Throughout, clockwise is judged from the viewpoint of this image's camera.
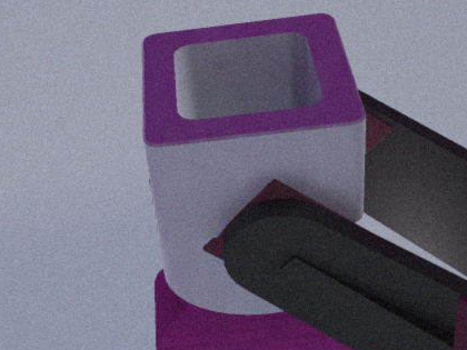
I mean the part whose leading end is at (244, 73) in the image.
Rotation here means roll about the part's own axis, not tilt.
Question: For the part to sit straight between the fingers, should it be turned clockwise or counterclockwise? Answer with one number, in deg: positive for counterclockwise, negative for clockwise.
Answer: -4

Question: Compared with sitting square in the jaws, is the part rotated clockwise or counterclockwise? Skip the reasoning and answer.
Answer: counterclockwise

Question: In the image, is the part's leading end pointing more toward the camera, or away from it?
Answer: toward
